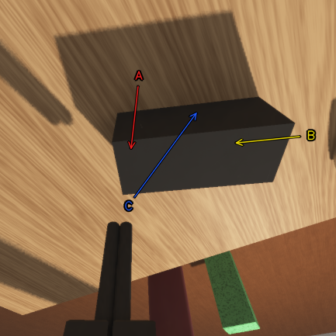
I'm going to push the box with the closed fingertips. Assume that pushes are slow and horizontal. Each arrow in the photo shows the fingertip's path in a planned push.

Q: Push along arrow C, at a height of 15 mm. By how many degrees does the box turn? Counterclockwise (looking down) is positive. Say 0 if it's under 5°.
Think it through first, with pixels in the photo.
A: The push goes from (134, 197) to (196, 113).
In the photo, it goes mostly up.
The center of mass is at (191, 145). Projected to the push's height, it's at (189, 140).
The push's line passes left of the center of mass.
Pushing up, left of the center of mass, turns it clockwise.
Answer: -31
